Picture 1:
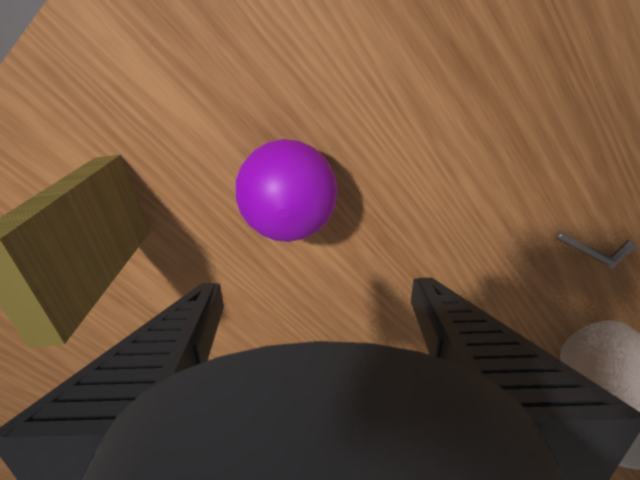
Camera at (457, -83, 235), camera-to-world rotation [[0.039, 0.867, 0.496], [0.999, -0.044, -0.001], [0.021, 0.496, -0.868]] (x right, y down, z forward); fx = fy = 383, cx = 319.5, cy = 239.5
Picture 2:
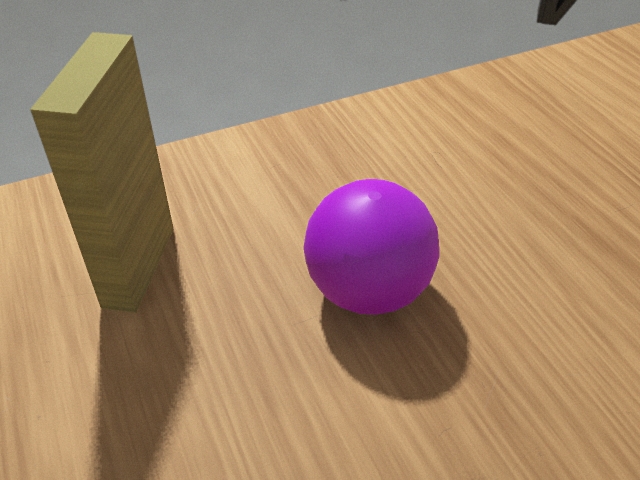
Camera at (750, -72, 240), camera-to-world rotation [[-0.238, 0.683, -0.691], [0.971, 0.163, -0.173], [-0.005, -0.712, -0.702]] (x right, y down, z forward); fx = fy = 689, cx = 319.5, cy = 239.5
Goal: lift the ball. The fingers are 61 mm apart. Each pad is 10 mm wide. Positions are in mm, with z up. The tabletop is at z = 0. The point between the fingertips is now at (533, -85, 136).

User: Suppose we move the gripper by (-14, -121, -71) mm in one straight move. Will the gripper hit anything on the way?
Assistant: Yes.
